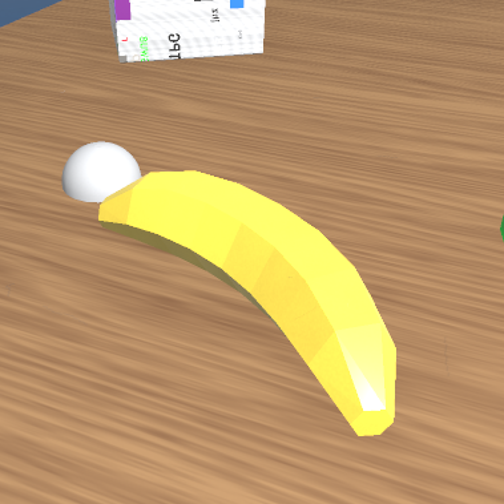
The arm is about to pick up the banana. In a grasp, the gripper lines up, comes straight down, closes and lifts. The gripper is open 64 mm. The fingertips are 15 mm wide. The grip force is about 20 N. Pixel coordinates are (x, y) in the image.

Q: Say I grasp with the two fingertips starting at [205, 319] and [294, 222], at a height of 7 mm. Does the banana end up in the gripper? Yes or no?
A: Yes
